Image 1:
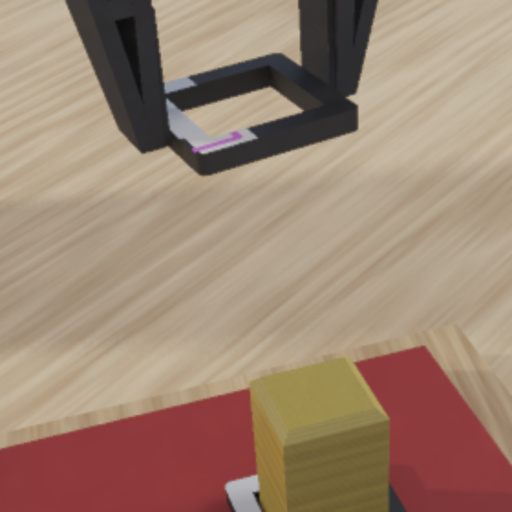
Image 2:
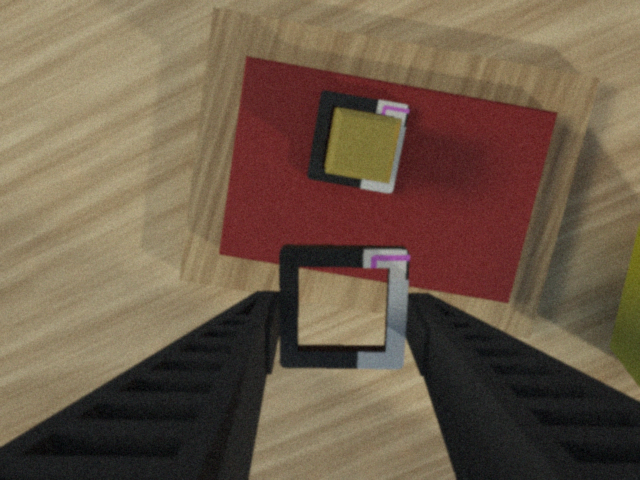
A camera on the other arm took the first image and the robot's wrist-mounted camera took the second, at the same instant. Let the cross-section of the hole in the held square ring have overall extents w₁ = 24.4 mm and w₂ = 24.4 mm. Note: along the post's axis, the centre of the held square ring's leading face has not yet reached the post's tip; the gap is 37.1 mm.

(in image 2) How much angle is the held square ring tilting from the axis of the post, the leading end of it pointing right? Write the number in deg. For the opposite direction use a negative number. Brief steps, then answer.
Leading end at [342, 304]
10 mm back along its center line: [344, 318]
If it were straight, that would be at [343, 316]
The difference has a component of 0.3 px right
At about 3.81 px/mm, that's 0.3 / 3.81 = 0.1 mm
Its rear end leans asin(0.1 / 10) = 1° that way, so its leading end points left
So: -1
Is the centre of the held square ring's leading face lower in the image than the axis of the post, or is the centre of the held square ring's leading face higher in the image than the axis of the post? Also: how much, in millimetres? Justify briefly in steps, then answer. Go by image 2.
Leading end at [342, 304], post at [364, 146]
Gap along the axis ≈ 37.1 mm
Pushed straight on, it lands at [338, 269]
Its miss has a component of 123.2 px down in the image
Scale that way ≈ 2.93 px/mm
Offset = 123.2 / 2.93 = 42.0 mm
So: 42.0 mm lower
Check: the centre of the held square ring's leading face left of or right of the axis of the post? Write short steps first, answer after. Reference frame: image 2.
Leading end at [342, 304], post at [364, 146]
Gap along the axis ≈ 37.1 mm
Pushed straight on, it lands at [338, 269]
Its miss has a component of 24.2 px left
Scale that way ≈ 2.96 px/mm
Offset = 24.2 / 2.96 = 8.2 mm
So: left
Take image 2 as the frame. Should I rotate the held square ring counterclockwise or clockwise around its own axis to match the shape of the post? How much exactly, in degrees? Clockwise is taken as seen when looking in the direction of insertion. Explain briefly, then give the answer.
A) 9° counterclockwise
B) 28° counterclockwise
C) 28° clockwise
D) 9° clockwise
Across its leading end, its midline runs from [280, 303] to [404, 305]
Matched to the post, that would run from [281, 294] to [402, 314]
So it's rolled about 9° counterclockwise
So: D
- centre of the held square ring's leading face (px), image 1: [244, 122]
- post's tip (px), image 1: [317, 392]
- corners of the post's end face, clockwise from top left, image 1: [260, 377], [343, 356], [376, 408], [289, 430]
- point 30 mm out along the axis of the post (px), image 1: [312, 260]
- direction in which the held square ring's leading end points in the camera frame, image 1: [0.07, 0.74, 0.67]
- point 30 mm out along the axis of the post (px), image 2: [372, 151]
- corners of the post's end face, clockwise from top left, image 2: [342, 114], [395, 123], [385, 177], [332, 168]
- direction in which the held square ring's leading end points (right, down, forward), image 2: [0.00, -0.24, 0.97]
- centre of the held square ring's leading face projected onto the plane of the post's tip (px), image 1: [256, 280]
